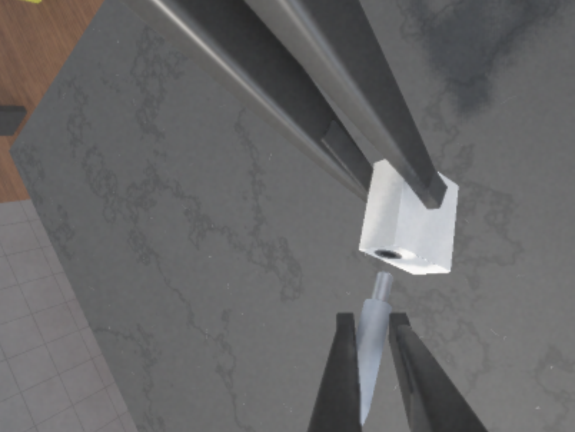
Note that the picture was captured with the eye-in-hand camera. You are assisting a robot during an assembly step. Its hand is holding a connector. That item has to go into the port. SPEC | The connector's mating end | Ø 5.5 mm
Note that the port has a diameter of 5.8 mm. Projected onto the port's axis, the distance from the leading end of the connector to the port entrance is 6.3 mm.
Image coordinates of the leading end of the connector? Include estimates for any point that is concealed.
(385, 274)
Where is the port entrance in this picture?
(388, 254)
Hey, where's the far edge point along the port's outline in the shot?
(387, 256)
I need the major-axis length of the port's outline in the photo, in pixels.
17 px
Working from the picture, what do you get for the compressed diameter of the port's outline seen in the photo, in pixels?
5 px
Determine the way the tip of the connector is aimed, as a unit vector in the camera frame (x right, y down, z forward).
[0.27, -0.81, 0.51]
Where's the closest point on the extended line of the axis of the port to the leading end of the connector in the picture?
(385, 272)
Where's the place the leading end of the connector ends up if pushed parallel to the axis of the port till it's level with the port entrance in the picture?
(388, 255)
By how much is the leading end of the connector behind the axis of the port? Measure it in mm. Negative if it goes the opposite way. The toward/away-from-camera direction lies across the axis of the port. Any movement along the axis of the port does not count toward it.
2
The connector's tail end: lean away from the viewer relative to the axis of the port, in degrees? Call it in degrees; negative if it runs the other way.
-10
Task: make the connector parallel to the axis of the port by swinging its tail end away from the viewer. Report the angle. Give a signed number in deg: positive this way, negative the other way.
10
